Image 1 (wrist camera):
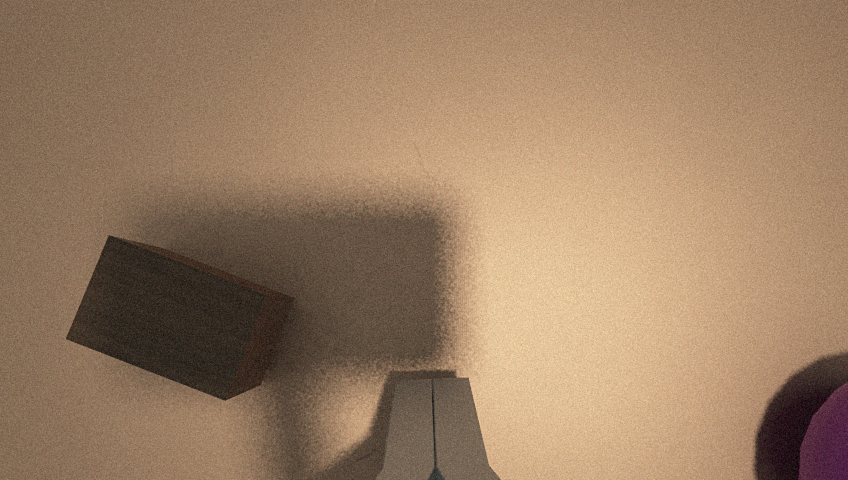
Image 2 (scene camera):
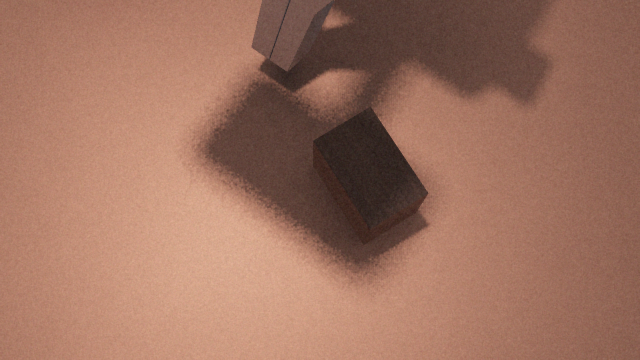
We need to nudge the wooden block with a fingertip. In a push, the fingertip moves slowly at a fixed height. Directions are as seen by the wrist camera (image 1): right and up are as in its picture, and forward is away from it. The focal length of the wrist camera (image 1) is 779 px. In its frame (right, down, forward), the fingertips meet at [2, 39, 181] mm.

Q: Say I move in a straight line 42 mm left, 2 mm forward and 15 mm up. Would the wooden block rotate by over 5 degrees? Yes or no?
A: No

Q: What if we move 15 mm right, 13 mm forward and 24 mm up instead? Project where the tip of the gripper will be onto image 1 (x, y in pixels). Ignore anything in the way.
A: [494, 301]

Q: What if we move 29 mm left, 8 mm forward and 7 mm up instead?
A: [312, 372]

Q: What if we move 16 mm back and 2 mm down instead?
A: [434, 434]

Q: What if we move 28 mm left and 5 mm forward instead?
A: [313, 403]
